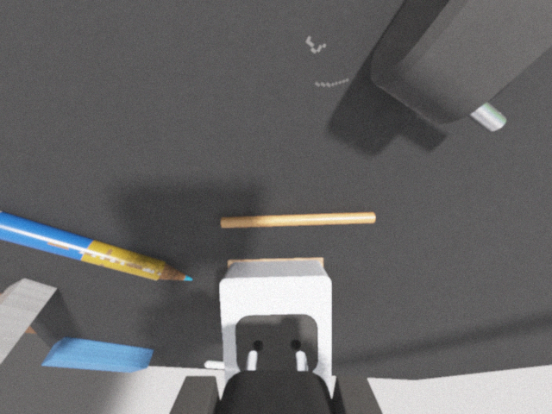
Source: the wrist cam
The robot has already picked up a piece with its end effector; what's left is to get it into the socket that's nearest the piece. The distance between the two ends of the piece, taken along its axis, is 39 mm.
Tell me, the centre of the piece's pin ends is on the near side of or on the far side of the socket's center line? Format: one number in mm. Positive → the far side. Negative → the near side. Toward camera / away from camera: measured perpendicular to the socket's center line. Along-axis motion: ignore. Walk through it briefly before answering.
Tip at (276, 355), socket at (277, 345)
Gap along the axis ≈ 18.4 mm
Pushed straight in, it lands at (276, 325)
Its miss has a component of 20.0 px to the near side
Scale that way ≈ 1.87 px/mm
Offset = 20.0 / 1.87 = 10.7 mm
Answer: -10.7

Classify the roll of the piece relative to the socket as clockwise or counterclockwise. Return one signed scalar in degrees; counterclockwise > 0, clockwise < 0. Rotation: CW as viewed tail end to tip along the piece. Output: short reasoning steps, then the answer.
Across its tip, its midline runs from (248, 355) to (305, 355)
Matched to the socket, that would run from (248, 356) to (305, 355)
So it's rolled about 2° clockwise
Answer: -2

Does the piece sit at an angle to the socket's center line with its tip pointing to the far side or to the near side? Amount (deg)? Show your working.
Tip at (276, 355)
20 mm back along its center line: (276, 404)
If it were straight, that would be at (277, 408)
The difference has a component of 4.3 px to the near side
At about 2.9 px/mm, that's 4.3 / 2.9 = 1.5 mm
Its tail end leans asin(1.5 / 20) = 4° that way, so its tip points to the far side
Answer: far side, 4°

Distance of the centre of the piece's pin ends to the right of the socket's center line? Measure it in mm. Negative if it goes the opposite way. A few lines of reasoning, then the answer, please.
Tip at (276, 355), socket at (277, 345)
Gap along the axis ≈ 18.4 mm
Pushed straight in, it lands at (276, 325)
Its miss has a component of 0.3 px left
Scale that way ≈ 2.0 px/mm
Offset = 0.3 / 2.0 = 0.2 mm
Answer: -0.2
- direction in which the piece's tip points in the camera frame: [0.01, -0.02, 1.00]
